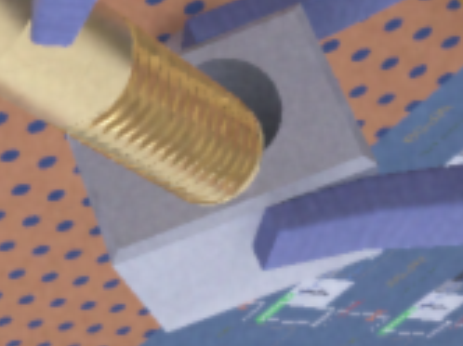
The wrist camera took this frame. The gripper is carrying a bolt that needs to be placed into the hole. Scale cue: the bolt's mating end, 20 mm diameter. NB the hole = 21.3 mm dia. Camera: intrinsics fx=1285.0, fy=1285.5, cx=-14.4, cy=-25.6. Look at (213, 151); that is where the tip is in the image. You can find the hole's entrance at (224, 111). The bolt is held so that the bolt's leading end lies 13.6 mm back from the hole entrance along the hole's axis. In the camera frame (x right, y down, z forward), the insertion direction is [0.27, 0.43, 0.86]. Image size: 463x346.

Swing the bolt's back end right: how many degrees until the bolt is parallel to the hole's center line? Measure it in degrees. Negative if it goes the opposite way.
18
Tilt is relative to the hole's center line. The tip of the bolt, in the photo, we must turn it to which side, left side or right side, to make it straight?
left
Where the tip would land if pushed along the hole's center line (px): (222, 174)
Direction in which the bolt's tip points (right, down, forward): [0.57, 0.38, 0.73]
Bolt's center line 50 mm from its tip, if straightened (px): (169, 40)
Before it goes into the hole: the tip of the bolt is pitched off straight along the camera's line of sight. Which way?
Toward the lens
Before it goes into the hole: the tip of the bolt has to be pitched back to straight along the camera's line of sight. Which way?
Away from the lens
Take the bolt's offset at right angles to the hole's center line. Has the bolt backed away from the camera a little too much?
No
